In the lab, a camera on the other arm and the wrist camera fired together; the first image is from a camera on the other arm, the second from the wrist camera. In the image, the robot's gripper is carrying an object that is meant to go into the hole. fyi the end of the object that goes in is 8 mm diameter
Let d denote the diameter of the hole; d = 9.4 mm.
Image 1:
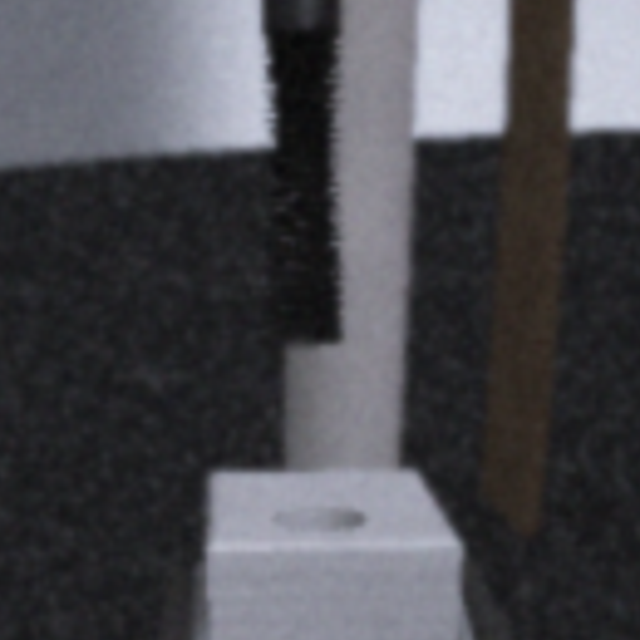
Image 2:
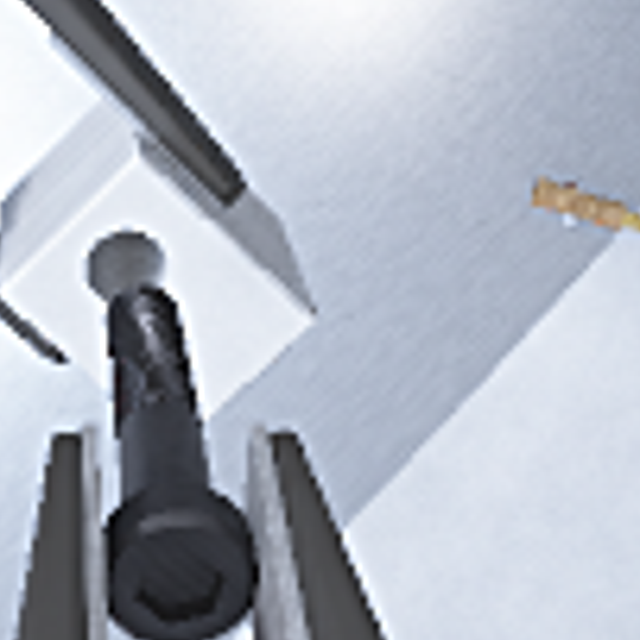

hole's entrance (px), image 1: (319, 518)
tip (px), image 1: (304, 341)
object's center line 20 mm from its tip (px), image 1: (302, 129)
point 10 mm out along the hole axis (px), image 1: (319, 418)
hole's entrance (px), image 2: (126, 268)
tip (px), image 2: (143, 317)
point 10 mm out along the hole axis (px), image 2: (130, 301)
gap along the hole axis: 17.5 mm
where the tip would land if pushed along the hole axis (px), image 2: (134, 259)
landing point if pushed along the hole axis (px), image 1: (304, 519)

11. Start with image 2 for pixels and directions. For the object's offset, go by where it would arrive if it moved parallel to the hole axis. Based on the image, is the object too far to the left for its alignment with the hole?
No

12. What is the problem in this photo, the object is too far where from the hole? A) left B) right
B

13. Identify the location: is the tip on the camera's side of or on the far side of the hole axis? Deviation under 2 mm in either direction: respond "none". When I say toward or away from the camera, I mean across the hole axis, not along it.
none

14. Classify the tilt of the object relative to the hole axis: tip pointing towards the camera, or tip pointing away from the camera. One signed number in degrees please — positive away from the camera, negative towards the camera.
0

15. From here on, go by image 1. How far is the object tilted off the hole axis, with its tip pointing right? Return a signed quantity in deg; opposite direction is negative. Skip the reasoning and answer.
0
